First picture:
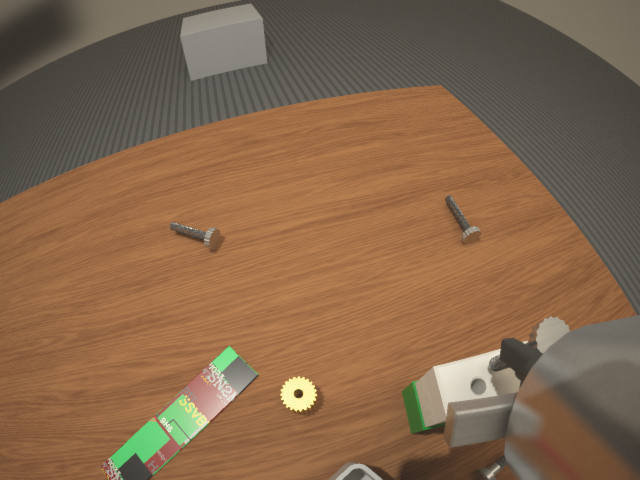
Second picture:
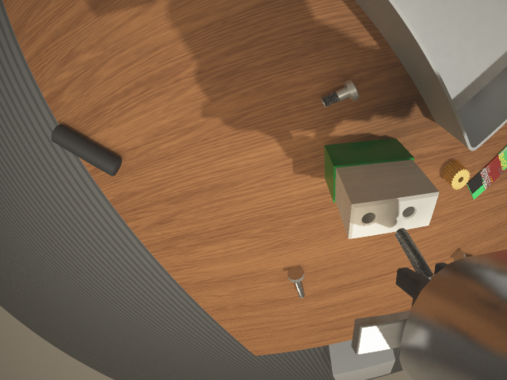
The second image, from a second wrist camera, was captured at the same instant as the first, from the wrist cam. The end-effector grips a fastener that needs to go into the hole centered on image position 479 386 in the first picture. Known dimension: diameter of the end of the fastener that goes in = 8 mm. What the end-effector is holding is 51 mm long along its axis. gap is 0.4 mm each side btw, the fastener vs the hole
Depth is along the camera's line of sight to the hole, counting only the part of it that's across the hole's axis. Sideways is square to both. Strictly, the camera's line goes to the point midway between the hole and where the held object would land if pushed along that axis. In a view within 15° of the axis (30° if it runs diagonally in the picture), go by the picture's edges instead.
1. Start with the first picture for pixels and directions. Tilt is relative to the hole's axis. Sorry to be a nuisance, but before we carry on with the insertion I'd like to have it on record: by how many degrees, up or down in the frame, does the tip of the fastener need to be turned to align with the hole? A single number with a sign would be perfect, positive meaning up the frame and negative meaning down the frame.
-7°
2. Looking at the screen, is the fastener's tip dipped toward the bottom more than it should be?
No
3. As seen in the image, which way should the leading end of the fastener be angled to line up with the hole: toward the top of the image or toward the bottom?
bottom
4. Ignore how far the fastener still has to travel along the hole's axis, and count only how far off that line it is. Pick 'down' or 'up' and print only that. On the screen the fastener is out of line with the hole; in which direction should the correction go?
down
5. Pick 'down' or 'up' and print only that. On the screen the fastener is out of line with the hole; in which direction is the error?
up
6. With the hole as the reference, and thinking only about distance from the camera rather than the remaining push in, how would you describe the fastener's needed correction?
Closer to the camera
